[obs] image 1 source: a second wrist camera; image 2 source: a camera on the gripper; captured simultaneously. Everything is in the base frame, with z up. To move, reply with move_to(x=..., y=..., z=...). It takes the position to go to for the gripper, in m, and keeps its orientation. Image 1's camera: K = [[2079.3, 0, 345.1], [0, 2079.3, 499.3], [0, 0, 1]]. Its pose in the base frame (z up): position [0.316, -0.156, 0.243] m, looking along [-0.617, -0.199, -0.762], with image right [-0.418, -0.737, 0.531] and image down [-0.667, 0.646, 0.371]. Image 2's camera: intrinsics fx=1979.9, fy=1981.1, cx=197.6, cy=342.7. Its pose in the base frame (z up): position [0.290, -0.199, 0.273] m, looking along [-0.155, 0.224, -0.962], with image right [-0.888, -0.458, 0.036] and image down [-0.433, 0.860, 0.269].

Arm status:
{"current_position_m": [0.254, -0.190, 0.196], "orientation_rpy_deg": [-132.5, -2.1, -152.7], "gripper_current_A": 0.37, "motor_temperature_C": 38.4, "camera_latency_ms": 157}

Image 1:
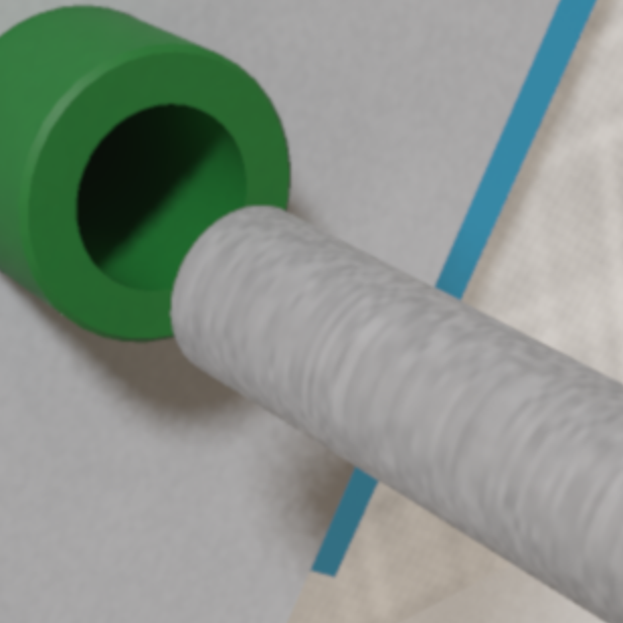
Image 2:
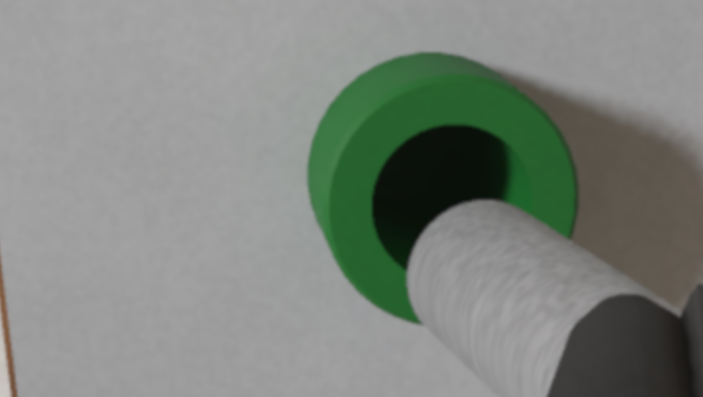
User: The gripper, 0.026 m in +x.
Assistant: move_to(x=0.280, y=-0.190, z=0.196)

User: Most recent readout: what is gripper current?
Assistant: 0.37 A

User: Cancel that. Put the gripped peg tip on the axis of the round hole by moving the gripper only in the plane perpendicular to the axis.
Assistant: move_to(x=0.255, y=-0.192, z=0.196)
